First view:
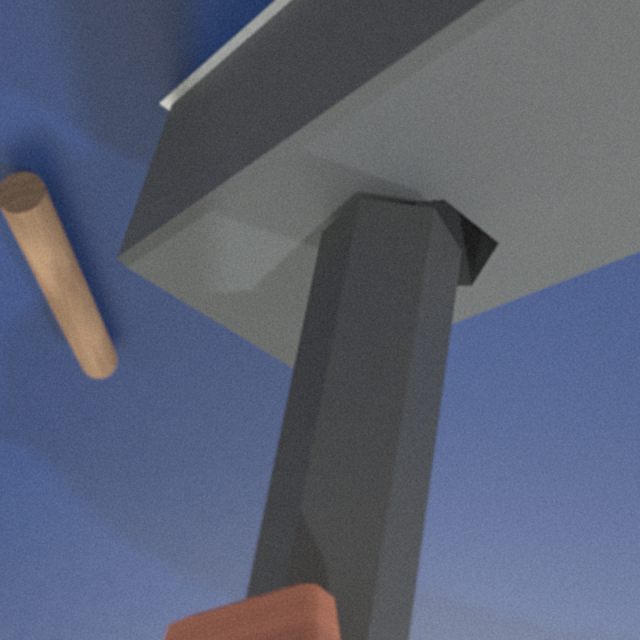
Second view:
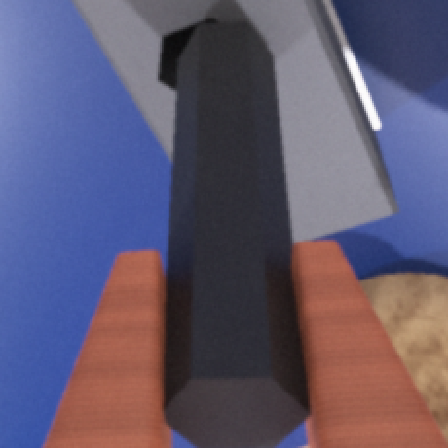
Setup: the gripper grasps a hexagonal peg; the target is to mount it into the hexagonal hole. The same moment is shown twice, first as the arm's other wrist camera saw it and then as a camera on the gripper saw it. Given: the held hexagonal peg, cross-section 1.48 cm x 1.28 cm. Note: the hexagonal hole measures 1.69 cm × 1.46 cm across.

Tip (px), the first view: [391, 241]
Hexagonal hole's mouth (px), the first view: [420, 246]
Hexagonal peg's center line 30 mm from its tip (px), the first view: [346, 503]
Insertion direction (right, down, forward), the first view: [0.23, -0.88, 0.41]
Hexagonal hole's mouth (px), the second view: [205, 62]
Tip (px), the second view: [225, 57]
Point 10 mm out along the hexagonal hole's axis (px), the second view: [207, 100]
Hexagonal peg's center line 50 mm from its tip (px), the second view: [231, 329]
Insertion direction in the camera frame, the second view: [0.00, -0.60, 0.80]
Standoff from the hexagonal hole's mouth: 1.4 mm
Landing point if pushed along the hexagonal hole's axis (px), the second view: [225, 52]
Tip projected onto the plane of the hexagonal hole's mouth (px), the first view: [393, 231]
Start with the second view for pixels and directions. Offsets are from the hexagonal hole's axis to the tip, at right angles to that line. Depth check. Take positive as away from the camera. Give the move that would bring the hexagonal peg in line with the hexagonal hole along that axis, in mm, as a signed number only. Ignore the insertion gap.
+1.7
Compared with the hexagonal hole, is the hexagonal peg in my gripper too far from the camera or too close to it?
It's too close to the camera.
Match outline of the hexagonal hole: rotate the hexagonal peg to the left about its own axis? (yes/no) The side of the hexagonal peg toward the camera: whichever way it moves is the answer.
Yes
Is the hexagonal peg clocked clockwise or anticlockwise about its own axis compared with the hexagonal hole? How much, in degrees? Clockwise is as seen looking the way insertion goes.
Clockwise, 20°
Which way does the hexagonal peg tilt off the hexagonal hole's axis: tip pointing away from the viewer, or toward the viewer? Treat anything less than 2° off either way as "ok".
ok
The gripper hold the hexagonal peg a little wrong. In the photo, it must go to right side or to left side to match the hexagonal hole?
Left side
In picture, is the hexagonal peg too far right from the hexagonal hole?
Yes
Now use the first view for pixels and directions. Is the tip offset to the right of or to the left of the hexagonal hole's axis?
Left
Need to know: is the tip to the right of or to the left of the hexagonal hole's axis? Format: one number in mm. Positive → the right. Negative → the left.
-3.1
